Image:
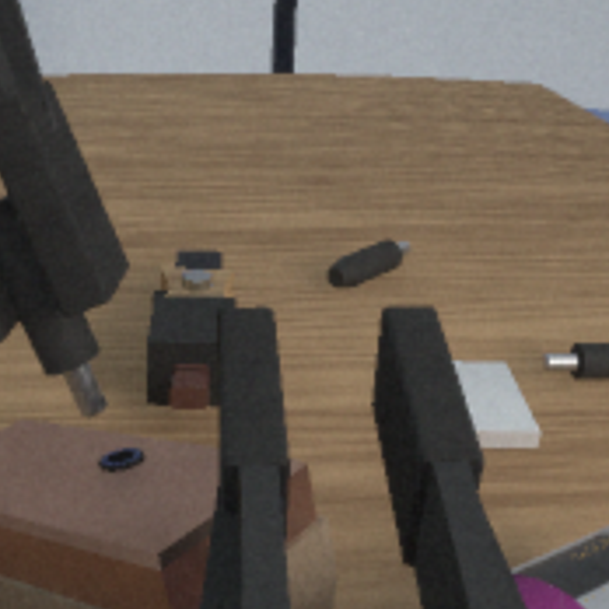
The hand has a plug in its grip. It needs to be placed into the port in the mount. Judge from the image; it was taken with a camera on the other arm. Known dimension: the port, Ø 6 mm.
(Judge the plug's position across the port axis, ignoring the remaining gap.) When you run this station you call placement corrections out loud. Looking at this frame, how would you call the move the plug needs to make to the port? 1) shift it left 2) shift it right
2

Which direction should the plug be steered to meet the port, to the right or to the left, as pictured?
It should be steered to the right.

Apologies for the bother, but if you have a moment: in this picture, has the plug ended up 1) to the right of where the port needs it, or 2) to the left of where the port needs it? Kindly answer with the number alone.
2

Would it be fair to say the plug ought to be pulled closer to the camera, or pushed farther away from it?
pushed

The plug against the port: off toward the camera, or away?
toward the camera

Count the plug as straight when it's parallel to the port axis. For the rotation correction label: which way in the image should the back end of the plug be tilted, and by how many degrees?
Right, 11°
